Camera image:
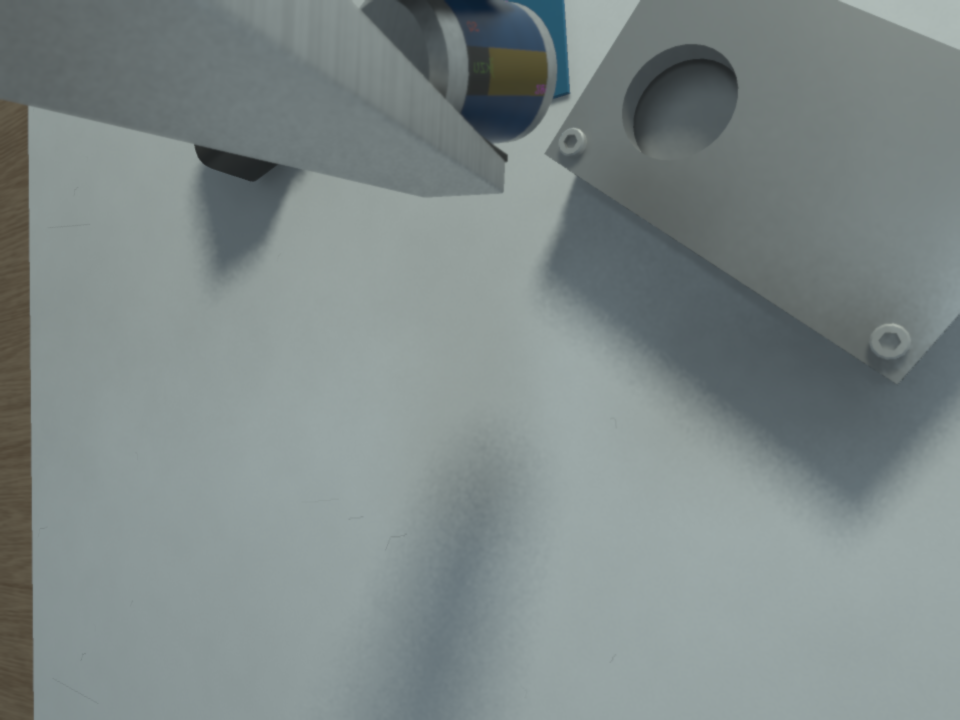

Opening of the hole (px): [677, 102]
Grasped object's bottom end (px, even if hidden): [510, 75]
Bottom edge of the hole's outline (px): [678, 159]
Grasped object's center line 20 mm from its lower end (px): [435, 72]
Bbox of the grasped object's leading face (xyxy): [470, 15, 553, 130]
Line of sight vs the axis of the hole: 27.0°
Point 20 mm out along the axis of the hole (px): [648, 64]
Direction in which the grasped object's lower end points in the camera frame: [0.66, -0.26, 0.71]
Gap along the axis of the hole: 36.1 mm
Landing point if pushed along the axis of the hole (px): [585, 136]
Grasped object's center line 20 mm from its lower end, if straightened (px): [451, 26]
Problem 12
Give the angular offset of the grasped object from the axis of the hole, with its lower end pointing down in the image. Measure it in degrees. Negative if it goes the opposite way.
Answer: -17.6
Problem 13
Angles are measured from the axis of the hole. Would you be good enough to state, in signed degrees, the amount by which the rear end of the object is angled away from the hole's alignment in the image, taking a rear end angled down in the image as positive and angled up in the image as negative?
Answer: +17.6°
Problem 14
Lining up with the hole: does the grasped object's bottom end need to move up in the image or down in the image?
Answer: Up
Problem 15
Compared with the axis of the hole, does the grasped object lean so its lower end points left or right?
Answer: Right
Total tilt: 21.3°
